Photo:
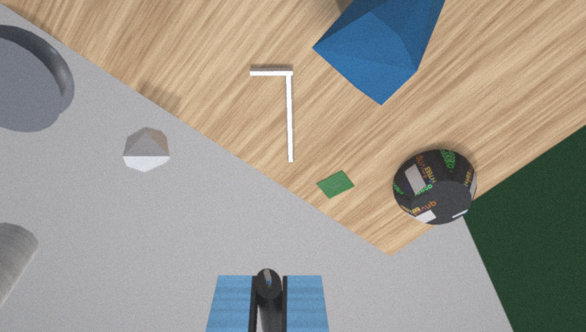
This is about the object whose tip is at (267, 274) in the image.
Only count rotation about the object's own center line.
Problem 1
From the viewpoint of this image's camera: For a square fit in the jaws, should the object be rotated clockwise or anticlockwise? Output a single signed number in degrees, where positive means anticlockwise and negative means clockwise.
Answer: -17.1
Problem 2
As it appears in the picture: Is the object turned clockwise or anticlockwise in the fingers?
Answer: Anticlockwise
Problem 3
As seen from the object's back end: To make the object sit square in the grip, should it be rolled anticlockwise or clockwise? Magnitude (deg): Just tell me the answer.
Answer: 17.1° anticlockwise
